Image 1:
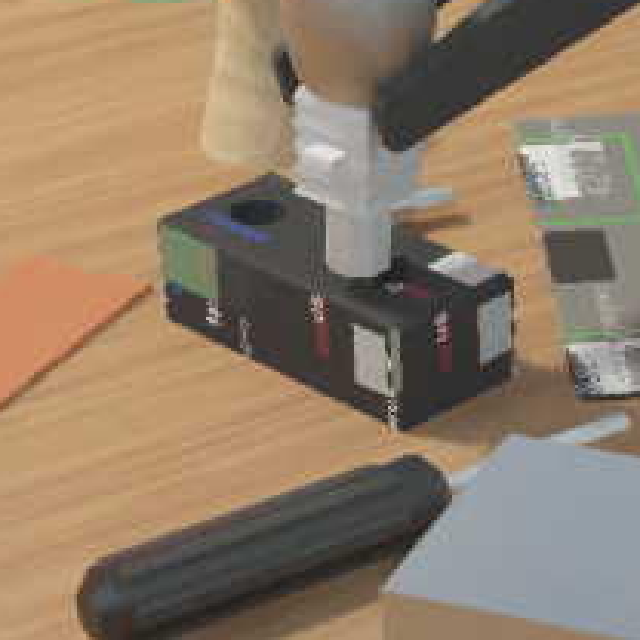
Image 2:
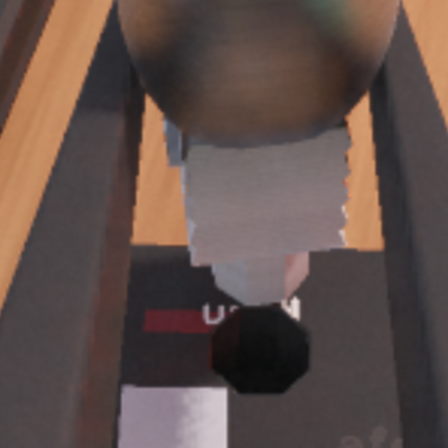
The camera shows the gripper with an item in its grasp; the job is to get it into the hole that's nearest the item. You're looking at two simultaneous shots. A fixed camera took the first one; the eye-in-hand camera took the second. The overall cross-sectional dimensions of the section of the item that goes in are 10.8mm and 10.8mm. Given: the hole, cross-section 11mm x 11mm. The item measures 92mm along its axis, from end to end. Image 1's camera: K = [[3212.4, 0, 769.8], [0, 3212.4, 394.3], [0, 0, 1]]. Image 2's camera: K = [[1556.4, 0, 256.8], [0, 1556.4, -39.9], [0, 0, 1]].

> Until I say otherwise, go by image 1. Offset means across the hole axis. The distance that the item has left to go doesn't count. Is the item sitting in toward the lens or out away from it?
in
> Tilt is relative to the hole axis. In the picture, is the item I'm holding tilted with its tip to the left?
Yes
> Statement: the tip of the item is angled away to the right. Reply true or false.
false
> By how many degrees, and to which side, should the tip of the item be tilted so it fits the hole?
3° to the right
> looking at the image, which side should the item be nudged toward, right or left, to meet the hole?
right
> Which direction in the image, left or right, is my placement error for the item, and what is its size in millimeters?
Left, 6.1 mm
